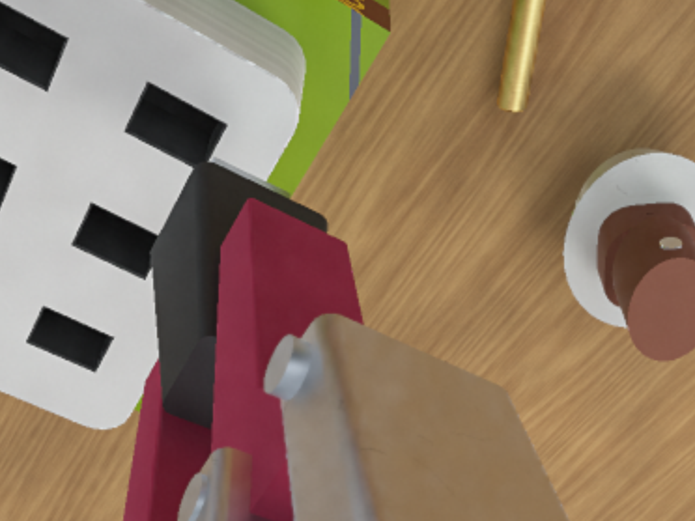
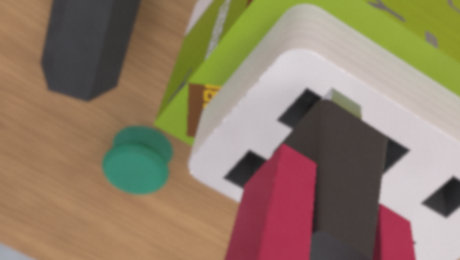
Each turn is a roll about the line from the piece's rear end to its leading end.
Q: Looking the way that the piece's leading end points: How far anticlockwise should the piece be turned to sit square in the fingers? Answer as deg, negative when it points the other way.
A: 0
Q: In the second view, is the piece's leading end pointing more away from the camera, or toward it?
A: away
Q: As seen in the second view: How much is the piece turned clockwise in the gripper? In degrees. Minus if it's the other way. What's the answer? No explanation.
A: 0
